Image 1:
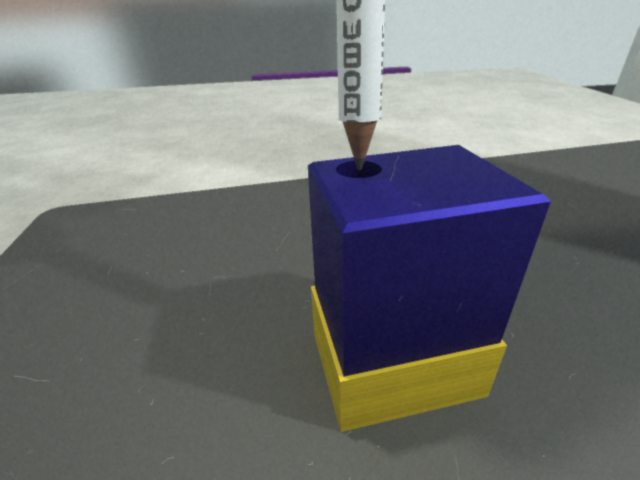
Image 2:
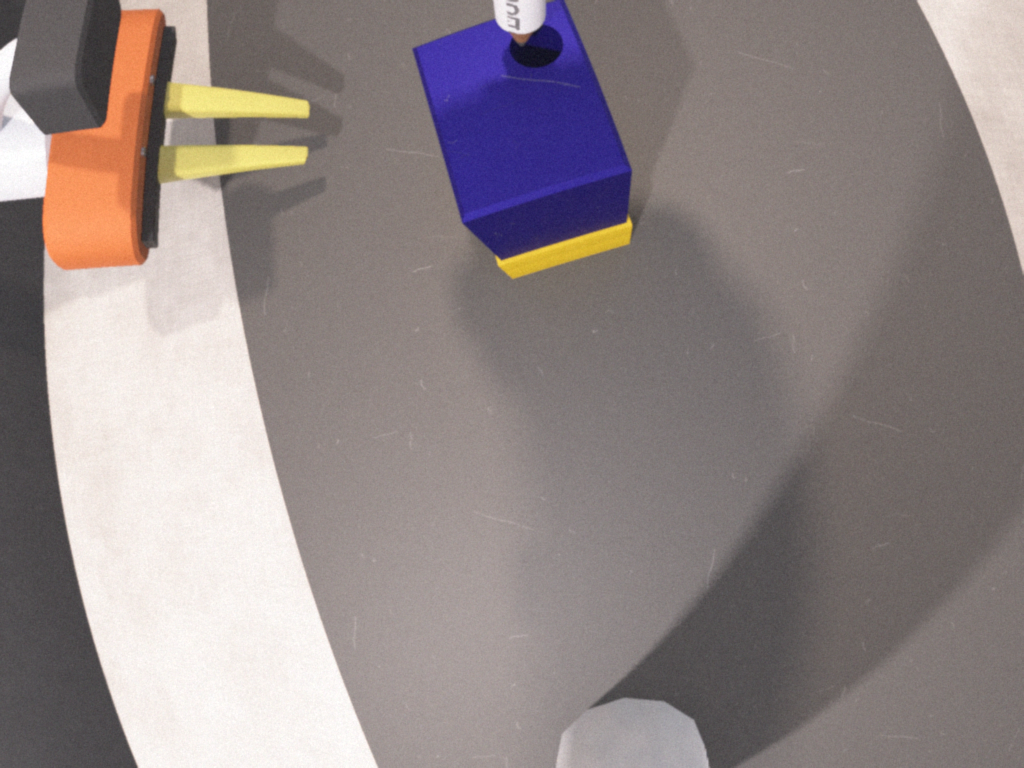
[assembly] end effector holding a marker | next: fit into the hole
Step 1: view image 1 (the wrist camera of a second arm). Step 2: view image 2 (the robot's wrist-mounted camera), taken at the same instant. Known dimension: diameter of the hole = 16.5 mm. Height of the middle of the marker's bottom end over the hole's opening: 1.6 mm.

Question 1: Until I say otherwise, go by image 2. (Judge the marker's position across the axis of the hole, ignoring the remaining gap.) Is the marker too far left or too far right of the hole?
left
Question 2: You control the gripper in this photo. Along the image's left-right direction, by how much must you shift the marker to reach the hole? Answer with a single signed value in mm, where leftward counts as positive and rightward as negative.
-4 mm
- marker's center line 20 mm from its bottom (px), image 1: (359, 107)
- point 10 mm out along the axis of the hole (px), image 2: (531, 28)
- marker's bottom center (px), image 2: (521, 44)
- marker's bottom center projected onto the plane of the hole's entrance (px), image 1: (359, 173)
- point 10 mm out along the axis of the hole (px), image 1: (359, 141)
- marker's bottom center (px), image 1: (359, 169)
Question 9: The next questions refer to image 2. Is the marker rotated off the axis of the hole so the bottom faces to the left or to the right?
left
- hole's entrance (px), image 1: (358, 168)
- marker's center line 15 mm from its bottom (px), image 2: (520, 17)
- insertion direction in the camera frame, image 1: [0.04, 0.83, 0.56]
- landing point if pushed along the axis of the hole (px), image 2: (522, 46)
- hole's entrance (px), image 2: (536, 45)
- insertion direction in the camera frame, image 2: [0.18, -0.03, 0.98]
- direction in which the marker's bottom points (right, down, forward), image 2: [0.05, -0.02, 1.00]
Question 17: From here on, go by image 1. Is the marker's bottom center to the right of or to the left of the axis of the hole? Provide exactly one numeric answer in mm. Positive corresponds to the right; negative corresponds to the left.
0
